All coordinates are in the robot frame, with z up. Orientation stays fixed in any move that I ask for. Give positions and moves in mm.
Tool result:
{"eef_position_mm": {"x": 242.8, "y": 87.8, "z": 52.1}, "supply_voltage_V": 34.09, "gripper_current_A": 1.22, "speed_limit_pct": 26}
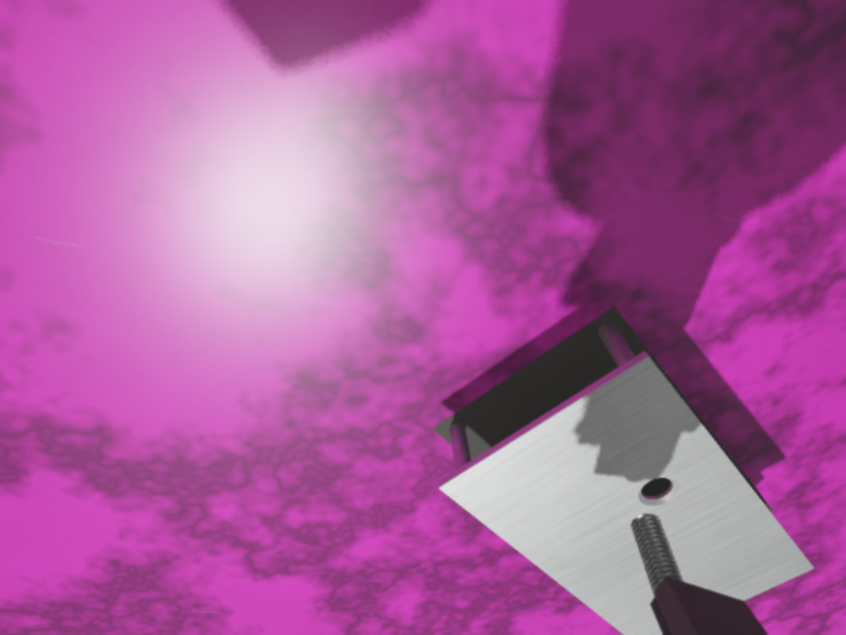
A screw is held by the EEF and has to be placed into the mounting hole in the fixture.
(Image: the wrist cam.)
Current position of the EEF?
{"x": 242.8, "y": 87.8, "z": 52.1}
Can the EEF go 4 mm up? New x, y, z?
{"x": 242.8, "y": 87.8, "z": 56.1}
